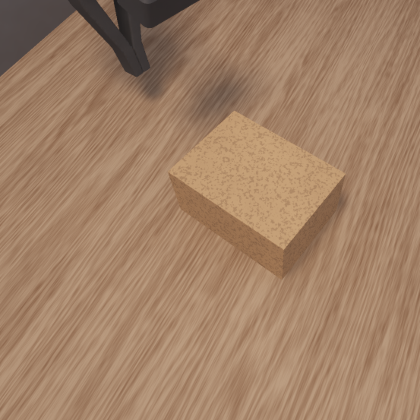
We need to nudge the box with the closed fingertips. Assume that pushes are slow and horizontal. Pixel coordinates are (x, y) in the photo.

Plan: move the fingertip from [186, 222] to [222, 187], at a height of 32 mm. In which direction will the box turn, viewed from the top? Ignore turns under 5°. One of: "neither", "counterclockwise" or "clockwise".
clockwise
